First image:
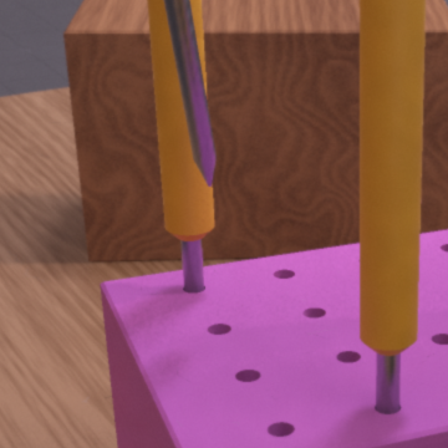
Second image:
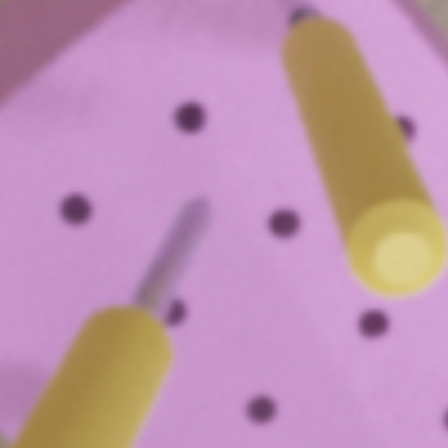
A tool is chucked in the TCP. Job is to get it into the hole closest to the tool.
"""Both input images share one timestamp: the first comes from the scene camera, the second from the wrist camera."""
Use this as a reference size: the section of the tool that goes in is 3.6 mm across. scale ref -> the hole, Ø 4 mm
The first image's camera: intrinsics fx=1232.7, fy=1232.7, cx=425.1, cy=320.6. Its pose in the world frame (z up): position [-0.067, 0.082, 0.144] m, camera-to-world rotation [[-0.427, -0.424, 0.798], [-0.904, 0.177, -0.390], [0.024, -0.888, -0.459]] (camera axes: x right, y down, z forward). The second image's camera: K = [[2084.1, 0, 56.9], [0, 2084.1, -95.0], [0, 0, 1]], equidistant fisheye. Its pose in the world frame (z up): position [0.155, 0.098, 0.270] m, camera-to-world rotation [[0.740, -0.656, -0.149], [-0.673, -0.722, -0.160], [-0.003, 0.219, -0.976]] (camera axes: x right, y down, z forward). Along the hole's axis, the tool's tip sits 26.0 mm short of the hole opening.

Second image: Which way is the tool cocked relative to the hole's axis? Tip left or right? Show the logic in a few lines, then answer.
Tip at [205, 197]
50 mm back along its center line: [85, 424]
If it were straight, that would be at [245, 419]
The difference has a component of 159.6 px left
At about 12.65 px/mm, that's 159.6 / 12.65 = 12.6 mm
Its back end leans asin(12.6 / 50) = 15° that way, so its tip points right
=> Right
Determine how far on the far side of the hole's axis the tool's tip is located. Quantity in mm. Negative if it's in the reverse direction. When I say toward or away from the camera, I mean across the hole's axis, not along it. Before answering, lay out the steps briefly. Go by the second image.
The second image: tip at [205, 197], hole at [190, 117]
The first image: tip at [209, 185], hole at [219, 329]
Let g be the gap along the axis, d the offset away from the second image's camera, and s the offset to the right in the second image
s ≈ 0.0 mm
In the second image it looks 8.2 mm out along the axis: 0.32 g + 0.95 d = 8.2
In the first image it looks 23.1 mm out along the axis: 0.89 g - 0.13 d + 0.44 s = 23.1
Solving: g = 25.9 mm, d = -0.1 mm
=> -0.1
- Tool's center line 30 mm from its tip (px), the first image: [179, 14]
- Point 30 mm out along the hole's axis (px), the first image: [209, 161]
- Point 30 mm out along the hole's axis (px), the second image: [207, 213]
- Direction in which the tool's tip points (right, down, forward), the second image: [0.26, -0.23, 0.94]
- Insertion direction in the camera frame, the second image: [0.00, -0.22, 0.98]
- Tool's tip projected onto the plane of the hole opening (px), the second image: [190, 116]
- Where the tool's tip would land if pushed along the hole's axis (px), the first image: [218, 329]
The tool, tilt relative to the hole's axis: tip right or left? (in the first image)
Right
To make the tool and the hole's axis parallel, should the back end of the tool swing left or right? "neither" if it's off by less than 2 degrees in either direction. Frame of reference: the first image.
Right
